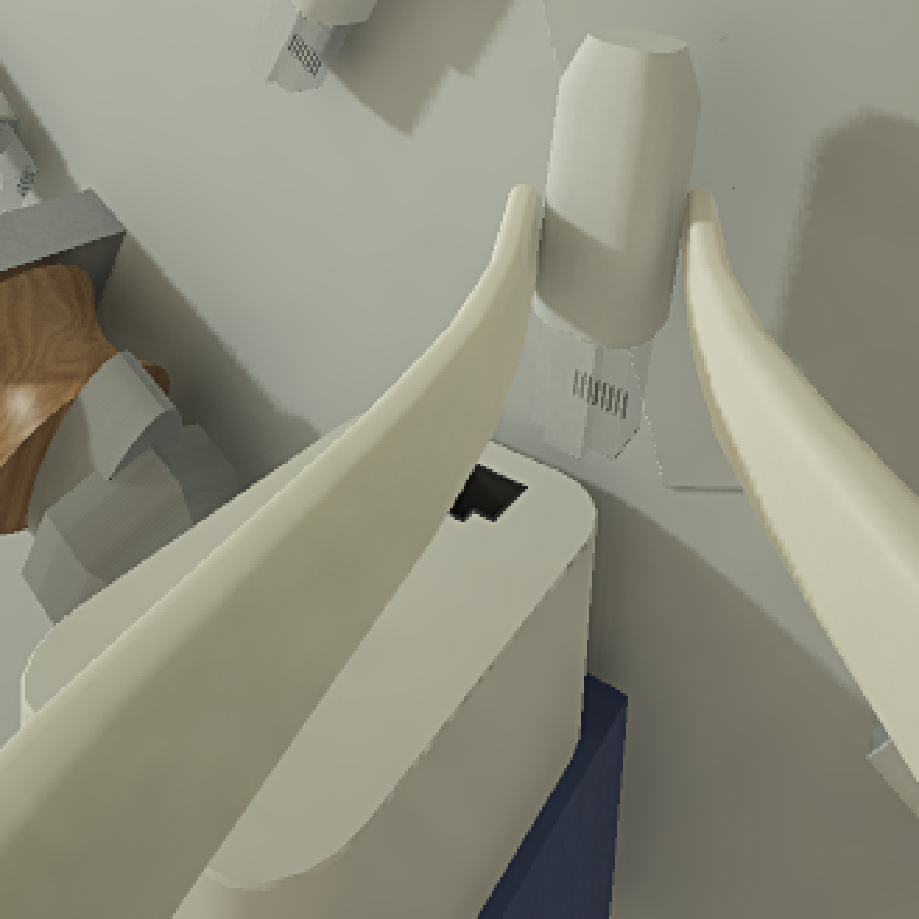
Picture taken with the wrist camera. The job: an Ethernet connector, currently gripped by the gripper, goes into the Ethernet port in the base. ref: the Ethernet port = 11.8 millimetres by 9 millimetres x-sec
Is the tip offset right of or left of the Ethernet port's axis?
right

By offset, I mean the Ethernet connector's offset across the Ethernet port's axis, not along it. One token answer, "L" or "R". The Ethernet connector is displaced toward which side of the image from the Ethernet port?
R

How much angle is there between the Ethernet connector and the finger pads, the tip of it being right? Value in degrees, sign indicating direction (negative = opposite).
-6

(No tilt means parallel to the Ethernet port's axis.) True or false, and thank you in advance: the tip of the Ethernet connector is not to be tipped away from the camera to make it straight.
True

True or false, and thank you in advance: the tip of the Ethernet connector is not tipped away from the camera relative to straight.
False

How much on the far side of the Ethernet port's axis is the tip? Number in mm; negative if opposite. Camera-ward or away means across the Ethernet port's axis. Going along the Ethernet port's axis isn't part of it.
-16.9

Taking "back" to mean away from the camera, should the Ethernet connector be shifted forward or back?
back

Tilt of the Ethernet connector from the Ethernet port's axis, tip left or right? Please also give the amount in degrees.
left, 3°

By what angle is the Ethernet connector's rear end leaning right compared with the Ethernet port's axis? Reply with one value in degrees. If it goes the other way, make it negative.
3
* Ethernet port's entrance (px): [473, 486]
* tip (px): [584, 425]
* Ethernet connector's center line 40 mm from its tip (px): [628, 109]
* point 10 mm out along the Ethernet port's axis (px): [478, 420]
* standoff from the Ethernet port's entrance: 21.0 mm
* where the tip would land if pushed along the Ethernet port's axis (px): [572, 584]
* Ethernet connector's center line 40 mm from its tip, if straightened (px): [609, 102]
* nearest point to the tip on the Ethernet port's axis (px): [482, 345]
